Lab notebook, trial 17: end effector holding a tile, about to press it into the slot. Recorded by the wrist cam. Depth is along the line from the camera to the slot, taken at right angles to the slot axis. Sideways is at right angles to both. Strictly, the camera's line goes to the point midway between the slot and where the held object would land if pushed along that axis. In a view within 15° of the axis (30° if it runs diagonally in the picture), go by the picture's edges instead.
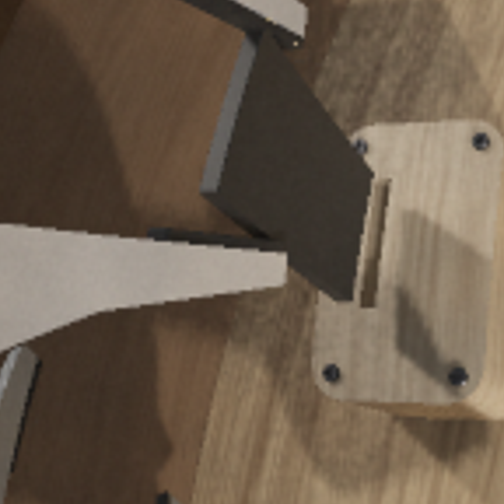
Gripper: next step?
Swing the tile's rear end 5° down in the image, pivoting on its tip. Move the tile 1.5 mm up in the image. Then push it straight in.
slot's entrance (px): (374, 242)
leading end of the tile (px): (355, 236)
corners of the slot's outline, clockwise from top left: (375, 179), (391, 178), (375, 307), (359, 307)
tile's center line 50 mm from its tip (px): (244, 121)
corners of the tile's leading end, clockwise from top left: (359, 173), (375, 173), (352, 303), (336, 303)
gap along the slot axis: 8.6 mm
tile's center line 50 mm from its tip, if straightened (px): (224, 141)
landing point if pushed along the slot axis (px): (372, 248)
